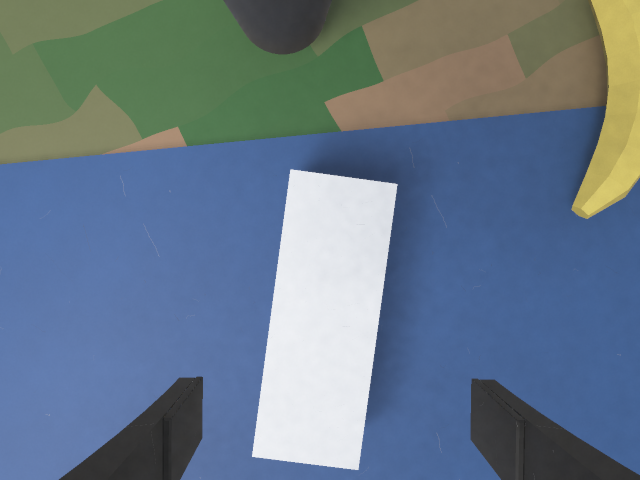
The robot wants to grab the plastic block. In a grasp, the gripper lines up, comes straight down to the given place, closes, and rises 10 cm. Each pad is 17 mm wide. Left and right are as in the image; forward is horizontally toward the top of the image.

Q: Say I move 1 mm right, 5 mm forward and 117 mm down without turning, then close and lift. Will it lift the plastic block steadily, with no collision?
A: Yes

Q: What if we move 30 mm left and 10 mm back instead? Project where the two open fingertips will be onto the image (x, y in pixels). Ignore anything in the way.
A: [92, 445] and [361, 447]

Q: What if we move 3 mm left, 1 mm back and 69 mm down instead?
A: [232, 348] and [408, 349]

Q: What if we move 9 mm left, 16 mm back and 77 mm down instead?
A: [223, 380] and [392, 381]
